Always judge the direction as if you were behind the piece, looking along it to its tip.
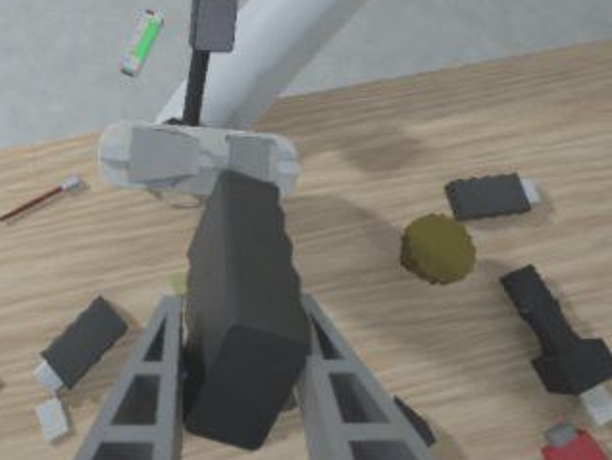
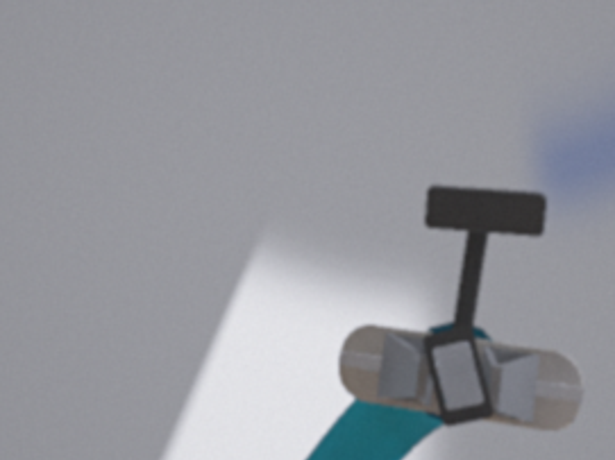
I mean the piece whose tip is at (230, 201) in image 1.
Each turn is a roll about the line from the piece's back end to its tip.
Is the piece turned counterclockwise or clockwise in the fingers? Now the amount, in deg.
Clockwise, 21 degrees
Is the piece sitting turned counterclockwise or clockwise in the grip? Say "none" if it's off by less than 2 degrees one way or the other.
Clockwise
